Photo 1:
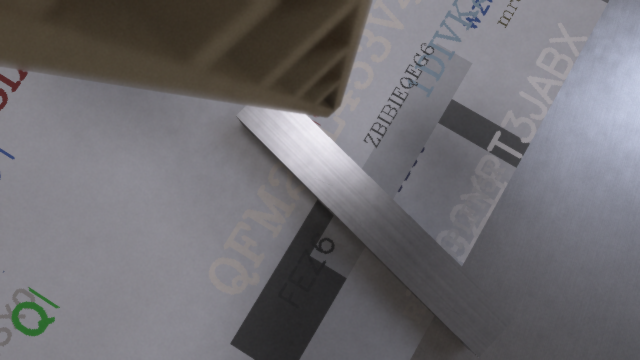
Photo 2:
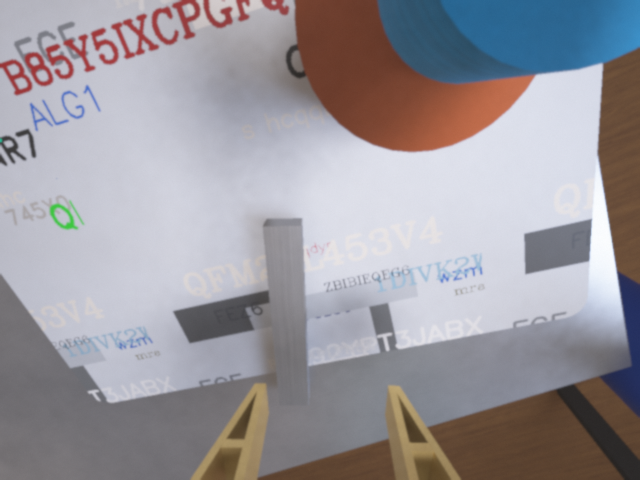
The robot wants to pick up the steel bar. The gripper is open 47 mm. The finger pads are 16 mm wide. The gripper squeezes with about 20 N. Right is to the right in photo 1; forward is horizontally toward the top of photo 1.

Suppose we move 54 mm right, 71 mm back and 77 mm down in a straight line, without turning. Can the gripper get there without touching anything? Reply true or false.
true
